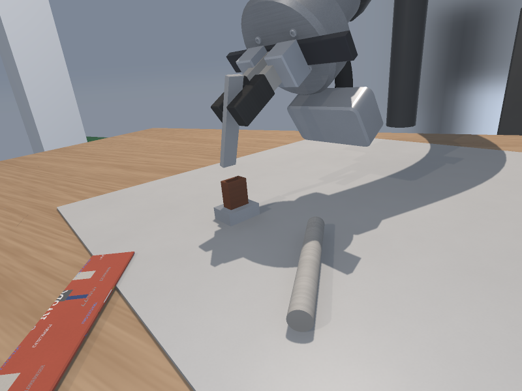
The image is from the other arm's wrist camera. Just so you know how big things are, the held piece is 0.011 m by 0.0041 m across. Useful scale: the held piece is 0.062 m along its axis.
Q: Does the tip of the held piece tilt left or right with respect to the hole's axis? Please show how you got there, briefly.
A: Tip at (227, 165)
50 mm back along its center line: (233, 94)
If it were straight, that would be at (219, 91)
The difference has a component of 13.2 px right
At about 1.57 px/mm, that's 13.2 / 1.57 = 8.4 mm
Its rear end leans asin(8.4 / 50) = 10° that way, so its tip points left
Answer: left

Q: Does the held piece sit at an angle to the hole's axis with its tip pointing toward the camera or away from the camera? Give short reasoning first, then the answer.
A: If it were straight, the held piece would be seen about 75° from end-on
It's seen about 62° from end-on
Its rear end leans 75 - 62 = 13° toward the camera, so its tip points away from the camera
Answer: away
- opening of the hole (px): (233, 179)
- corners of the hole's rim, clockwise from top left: (224, 180), (237, 176), (242, 177), (228, 182)
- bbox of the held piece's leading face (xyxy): [219, 162, 235, 168]
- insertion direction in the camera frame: [0.08, 0.93, 0.35]
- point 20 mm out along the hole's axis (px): (230, 152)
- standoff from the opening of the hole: 11.3 mm
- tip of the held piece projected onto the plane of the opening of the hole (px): (229, 180)
